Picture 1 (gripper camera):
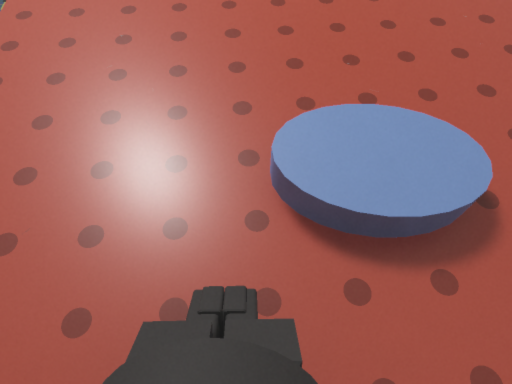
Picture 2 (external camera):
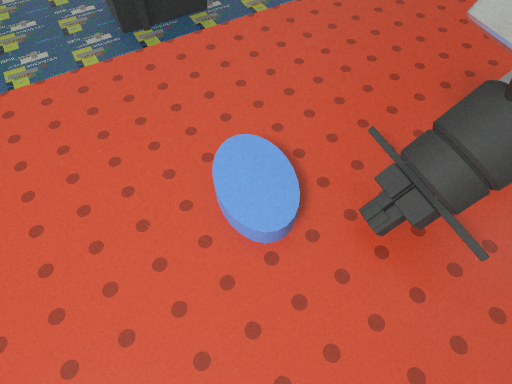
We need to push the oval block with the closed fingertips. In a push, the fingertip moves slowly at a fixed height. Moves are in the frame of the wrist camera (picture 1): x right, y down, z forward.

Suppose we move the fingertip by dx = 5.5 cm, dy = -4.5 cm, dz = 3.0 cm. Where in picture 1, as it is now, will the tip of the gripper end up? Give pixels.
(344, 194)

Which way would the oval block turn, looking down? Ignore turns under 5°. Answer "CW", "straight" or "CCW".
straight
